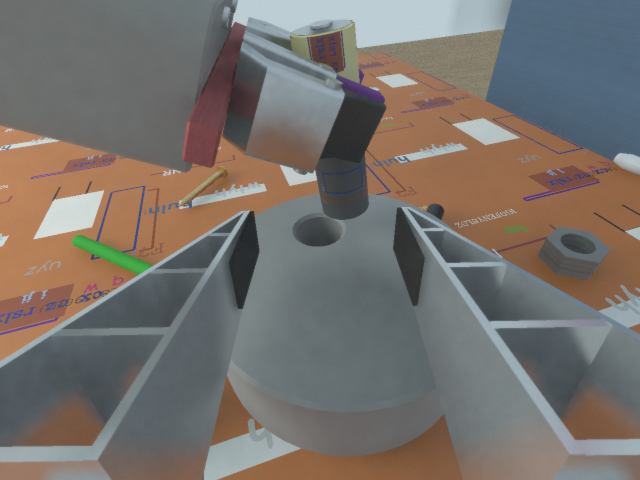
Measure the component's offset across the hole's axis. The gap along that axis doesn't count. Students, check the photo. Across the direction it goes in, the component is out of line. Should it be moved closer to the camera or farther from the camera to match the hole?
Closer
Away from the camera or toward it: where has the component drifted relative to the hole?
Away from it
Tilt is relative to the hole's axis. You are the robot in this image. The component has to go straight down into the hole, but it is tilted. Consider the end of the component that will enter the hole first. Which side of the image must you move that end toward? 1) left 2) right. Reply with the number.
1
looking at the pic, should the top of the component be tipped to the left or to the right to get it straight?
right
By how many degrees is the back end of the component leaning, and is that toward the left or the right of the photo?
6°, toward the left.
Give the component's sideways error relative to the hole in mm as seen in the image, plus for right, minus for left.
+12.5 mm
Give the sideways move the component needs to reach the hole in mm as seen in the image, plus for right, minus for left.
-12.5 mm
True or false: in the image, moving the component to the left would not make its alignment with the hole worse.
True
